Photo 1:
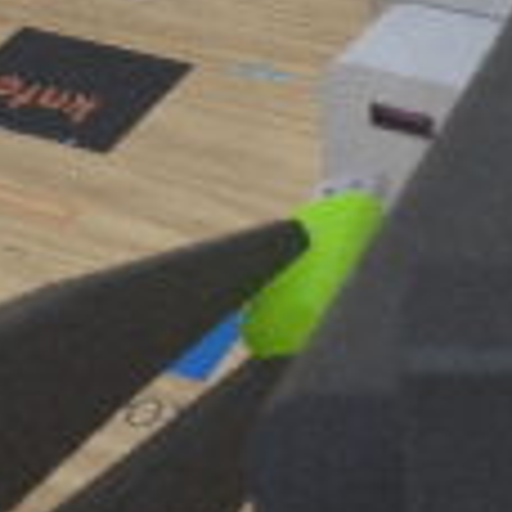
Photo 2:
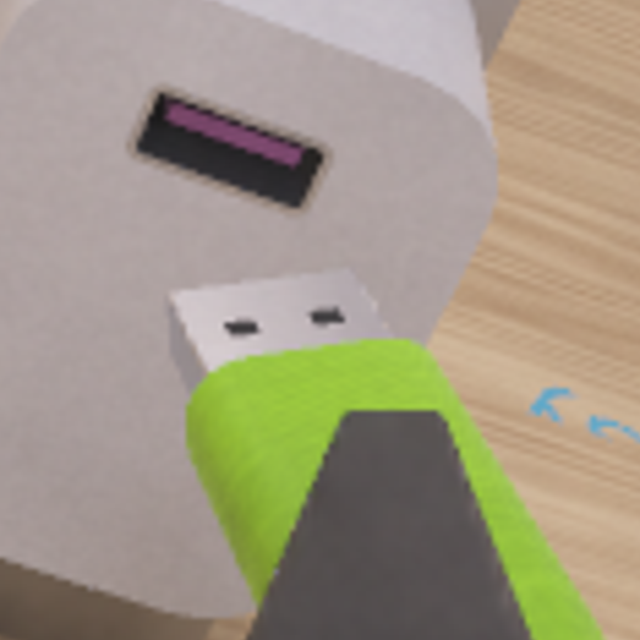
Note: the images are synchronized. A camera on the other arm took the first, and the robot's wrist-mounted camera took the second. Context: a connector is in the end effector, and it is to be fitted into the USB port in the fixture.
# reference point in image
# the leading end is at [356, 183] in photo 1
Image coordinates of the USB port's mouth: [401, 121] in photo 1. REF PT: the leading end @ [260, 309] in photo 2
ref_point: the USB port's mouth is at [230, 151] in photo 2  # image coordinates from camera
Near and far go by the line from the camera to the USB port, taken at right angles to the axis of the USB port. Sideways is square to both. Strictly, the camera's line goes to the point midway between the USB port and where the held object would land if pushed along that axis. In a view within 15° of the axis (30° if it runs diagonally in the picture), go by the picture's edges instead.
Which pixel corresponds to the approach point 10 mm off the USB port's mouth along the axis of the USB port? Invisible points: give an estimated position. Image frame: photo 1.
[377, 149]
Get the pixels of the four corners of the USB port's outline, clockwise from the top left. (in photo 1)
[370, 102], [432, 117], [433, 140], [371, 125]
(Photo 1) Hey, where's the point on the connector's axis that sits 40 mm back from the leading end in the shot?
[293, 309]
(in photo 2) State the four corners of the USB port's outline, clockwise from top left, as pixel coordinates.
[159, 90], [326, 152], [299, 210], [133, 150]
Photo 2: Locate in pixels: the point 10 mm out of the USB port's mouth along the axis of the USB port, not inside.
[229, 220]
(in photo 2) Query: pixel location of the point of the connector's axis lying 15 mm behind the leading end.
[325, 432]
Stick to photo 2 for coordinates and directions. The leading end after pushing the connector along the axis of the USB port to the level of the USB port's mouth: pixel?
[258, 151]
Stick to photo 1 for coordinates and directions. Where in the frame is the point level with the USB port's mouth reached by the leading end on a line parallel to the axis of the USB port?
[410, 120]
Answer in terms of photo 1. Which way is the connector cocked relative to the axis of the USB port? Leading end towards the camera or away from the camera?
Away
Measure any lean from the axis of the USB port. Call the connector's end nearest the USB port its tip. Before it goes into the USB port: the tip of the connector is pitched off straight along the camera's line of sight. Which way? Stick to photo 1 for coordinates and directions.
Away from the lens
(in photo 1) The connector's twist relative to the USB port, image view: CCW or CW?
CCW
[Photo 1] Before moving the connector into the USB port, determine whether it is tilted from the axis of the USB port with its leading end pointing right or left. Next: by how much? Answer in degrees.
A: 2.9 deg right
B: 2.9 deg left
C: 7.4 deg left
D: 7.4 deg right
C
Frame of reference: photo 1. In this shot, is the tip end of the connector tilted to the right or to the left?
It's tilted to the left.
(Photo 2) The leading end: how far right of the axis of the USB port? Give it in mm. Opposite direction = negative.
2.0
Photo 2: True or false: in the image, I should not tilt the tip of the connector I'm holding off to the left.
True
